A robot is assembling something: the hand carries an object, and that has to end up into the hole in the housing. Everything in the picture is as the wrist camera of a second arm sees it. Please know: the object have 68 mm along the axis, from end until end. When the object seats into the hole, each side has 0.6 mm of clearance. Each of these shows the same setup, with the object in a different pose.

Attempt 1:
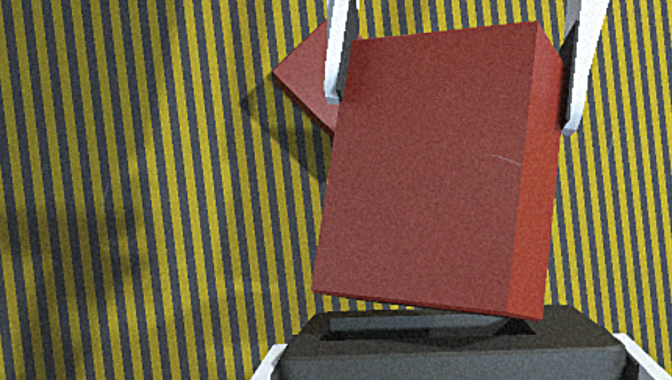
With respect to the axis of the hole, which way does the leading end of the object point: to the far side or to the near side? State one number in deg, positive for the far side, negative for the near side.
-12
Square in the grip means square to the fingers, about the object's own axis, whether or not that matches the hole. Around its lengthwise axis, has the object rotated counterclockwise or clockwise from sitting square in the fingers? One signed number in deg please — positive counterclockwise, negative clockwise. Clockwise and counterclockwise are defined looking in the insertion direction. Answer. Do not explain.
-28

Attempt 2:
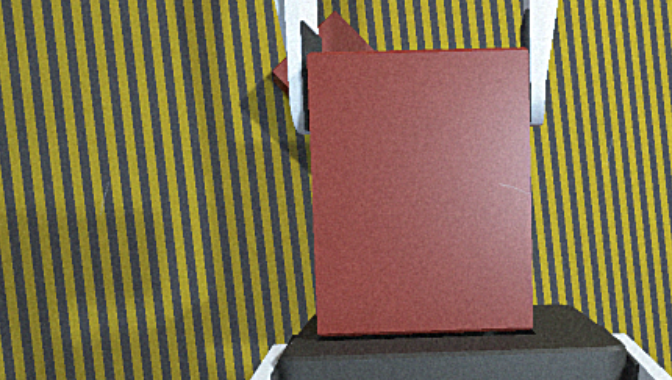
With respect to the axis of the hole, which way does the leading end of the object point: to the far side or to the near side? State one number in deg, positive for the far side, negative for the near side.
0
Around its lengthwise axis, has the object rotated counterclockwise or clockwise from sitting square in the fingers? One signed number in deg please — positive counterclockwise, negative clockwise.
5

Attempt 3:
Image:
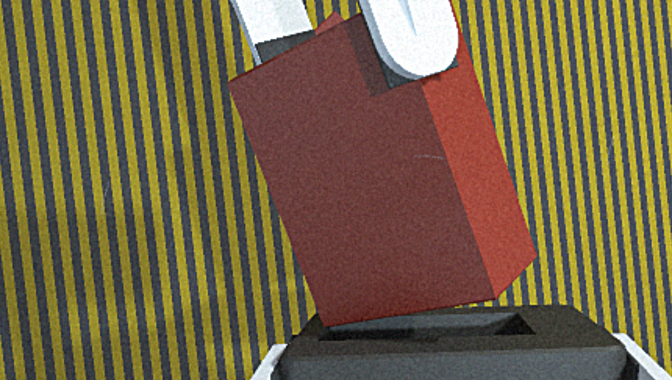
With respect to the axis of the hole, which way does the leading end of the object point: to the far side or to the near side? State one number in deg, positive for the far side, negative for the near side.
6
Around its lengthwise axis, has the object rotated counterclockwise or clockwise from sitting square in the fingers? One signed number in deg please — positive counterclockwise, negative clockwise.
26

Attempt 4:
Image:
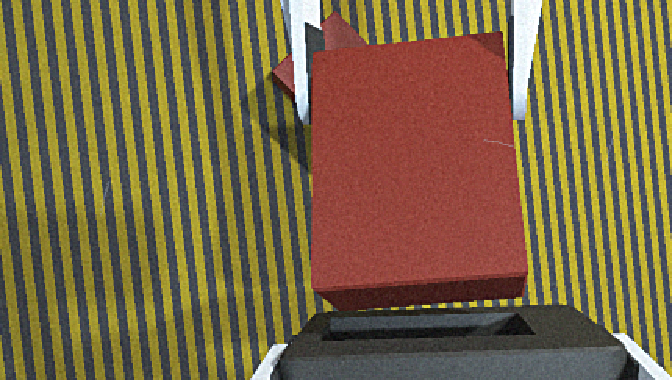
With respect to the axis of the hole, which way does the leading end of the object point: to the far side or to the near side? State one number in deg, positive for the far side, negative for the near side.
-22
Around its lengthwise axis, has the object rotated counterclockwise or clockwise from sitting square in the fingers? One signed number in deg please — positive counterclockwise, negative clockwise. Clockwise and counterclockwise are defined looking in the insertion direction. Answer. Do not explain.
-1

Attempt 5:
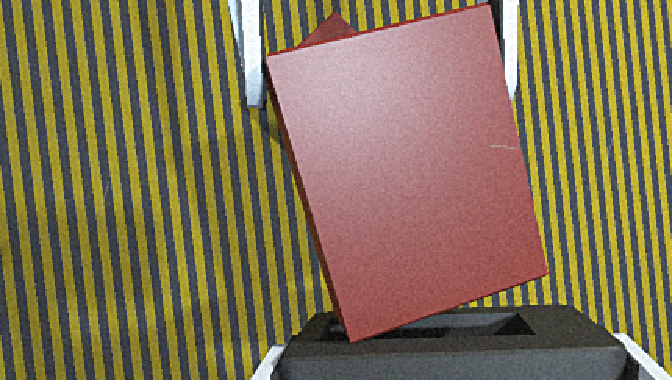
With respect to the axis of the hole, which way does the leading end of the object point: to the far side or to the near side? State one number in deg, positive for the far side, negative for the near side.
9
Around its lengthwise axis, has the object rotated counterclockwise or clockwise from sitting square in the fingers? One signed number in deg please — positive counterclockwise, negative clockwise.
1

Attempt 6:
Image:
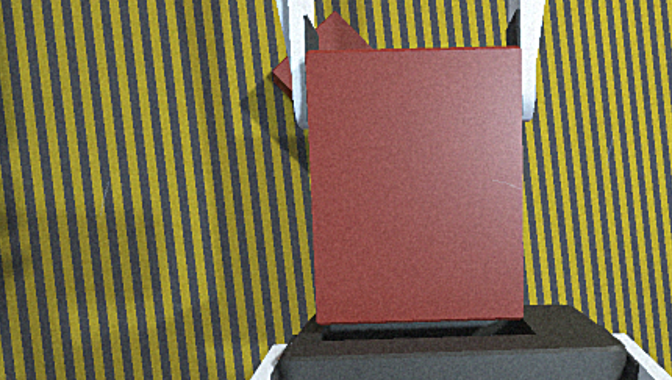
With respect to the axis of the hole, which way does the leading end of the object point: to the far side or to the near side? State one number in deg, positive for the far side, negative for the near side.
3
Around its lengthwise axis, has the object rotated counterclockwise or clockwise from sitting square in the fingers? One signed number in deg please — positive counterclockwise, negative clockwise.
0
